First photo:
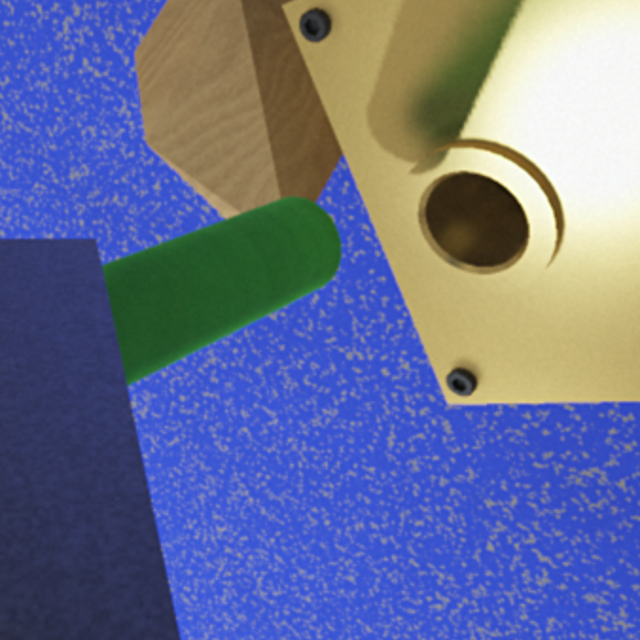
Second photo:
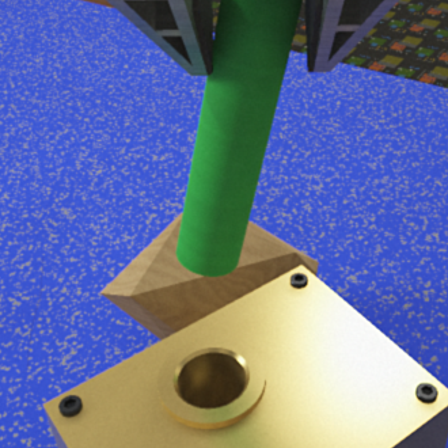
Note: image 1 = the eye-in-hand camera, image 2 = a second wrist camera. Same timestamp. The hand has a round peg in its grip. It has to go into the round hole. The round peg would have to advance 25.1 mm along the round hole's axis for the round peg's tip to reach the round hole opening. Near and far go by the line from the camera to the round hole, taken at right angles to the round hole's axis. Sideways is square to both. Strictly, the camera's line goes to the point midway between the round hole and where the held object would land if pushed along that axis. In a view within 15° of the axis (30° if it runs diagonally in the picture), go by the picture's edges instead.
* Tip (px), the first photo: [297, 244]
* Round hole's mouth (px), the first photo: [471, 223]
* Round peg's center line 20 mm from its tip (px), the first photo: [229, 274]
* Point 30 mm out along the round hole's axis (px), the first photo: [387, 307]
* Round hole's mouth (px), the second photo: [211, 376]
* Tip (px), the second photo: [207, 255]
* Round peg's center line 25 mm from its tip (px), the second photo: [224, 176]
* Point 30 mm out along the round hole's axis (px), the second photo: [202, 295]
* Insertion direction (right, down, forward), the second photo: [0.02, 0.79, 0.61]
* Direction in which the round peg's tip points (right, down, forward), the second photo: [-0.21, 0.80, 0.55]
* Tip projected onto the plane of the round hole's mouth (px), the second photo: [214, 321]
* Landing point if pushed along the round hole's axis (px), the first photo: [371, 183]

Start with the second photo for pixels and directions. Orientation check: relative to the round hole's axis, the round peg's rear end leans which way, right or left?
Right

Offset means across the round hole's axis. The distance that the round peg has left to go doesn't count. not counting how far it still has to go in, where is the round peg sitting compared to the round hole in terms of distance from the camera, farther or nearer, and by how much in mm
farther, 19 mm

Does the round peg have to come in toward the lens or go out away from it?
in

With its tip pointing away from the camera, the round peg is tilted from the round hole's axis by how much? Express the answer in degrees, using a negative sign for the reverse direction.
-1

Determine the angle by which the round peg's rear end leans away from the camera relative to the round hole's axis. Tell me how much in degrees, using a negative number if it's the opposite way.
+1

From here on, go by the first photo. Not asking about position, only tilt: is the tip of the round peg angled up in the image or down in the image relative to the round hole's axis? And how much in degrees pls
9 degrees down

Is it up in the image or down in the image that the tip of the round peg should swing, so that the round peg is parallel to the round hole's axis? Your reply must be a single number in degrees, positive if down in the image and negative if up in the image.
-9
